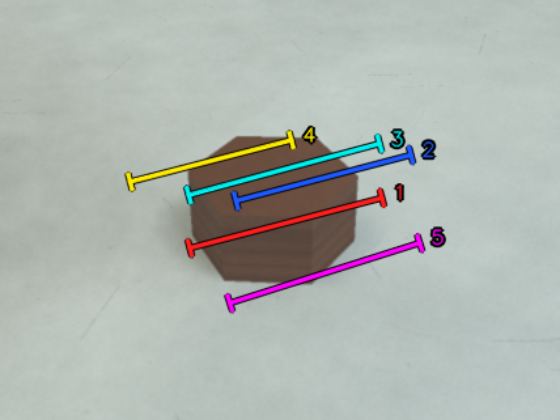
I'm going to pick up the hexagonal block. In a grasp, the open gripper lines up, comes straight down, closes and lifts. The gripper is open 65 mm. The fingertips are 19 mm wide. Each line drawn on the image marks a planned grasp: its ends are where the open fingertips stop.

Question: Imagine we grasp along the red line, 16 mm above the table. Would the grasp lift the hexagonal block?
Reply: Yes
